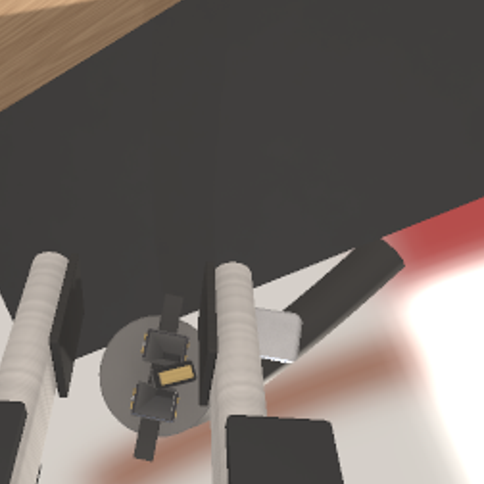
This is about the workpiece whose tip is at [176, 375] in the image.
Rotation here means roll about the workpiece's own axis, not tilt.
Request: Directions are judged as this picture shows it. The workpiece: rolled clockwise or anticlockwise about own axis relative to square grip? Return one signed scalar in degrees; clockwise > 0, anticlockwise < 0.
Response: -25
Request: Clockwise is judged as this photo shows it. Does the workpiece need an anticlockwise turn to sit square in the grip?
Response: No
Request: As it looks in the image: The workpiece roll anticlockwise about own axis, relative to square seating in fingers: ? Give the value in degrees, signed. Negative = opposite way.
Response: 25
